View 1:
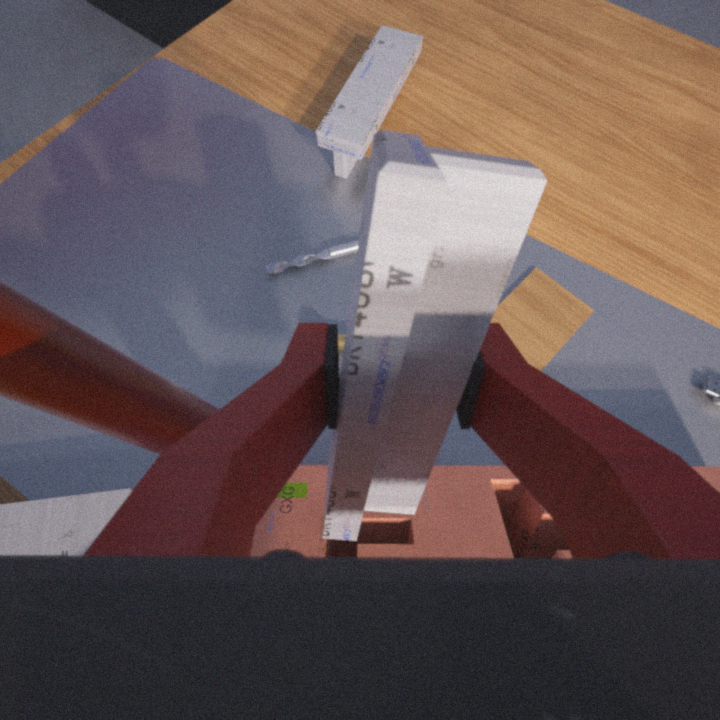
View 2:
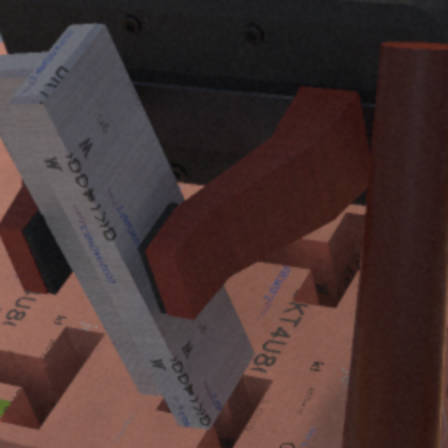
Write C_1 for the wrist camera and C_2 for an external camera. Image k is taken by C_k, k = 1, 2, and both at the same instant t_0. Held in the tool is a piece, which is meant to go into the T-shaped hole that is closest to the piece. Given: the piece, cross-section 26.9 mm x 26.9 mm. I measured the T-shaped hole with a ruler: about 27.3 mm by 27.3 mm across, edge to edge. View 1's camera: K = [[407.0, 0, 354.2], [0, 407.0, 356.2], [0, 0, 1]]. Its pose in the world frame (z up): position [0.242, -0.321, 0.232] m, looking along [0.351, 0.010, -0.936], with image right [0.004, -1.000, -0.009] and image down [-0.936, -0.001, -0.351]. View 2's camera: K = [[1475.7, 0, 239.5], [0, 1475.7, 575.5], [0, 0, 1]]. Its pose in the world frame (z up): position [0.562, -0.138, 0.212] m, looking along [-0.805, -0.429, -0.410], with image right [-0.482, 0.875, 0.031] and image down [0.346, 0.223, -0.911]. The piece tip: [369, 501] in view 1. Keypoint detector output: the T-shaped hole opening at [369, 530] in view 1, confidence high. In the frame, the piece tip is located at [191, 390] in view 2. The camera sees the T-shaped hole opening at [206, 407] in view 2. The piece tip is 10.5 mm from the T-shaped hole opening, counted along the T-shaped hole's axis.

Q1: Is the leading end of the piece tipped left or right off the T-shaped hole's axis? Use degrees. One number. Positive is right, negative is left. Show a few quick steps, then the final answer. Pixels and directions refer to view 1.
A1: Leading end at [369, 501]
50 mm back along its center line: [401, 379]
If it were straight, that would be at [372, 379]
The difference has a component of 28.6 px right
At about 4.33 px/mm, that's 28.6 / 4.33 = 6.6 mm
Its back end leans asin(6.6 / 50) = 8° that way, so its leading end points left
So: -8
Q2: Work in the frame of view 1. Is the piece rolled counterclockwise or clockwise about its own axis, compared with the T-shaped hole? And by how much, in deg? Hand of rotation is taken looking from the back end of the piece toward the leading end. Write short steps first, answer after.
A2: Across its leading end, its midline runs from [329, 497] to [408, 504]
Matched to the T-shaped hole, that would run from [329, 497] to [408, 504]
So it's rolled about 0°
So: 0°
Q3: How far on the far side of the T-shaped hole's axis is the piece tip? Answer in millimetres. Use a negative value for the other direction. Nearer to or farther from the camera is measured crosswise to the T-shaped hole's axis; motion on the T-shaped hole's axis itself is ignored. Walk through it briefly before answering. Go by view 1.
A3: View 1: leading end at [369, 501], T-shaped hole at [369, 530]
View 2: leading end at [191, 390], T-shaped hole at [206, 407]
Let g be the gap along the axis, d the offset away from view 1's camera, and s the offset to the right in view 1
s ≈ -0.4 mm
In view 1 it looks 8.4 mm out along the axis: 0.47 g + 0.88 d = 8.4
In view 2 it looks 5.5 mm out along the axis: 0.73 g - 0.5 d + 0.47 s = 5.5
Solving: g = 10.5 mm, d = 3.9 mm
So: 3.9
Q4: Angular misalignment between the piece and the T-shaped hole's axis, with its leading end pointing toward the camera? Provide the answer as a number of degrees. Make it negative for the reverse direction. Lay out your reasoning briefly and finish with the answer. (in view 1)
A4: If it were straight, the piece would be seen about 32° from end-on
It's seen about 34° from end-on
Its back end leans 34 - 32 = 2° away from the camera, so its leading end points toward the camera
So: 2
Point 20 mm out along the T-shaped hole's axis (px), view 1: [370, 494]
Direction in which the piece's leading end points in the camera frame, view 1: [-0.13, 0.78, 0.61]
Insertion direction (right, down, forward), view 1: [0.01, 0.78, 0.62]
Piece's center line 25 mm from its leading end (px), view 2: [154, 318]
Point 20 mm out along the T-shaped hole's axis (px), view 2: [187, 353]
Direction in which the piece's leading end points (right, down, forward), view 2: [0.34, 0.62, 0.71]
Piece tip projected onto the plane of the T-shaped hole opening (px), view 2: [200, 418]
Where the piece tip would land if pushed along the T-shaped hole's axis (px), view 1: [368, 519]
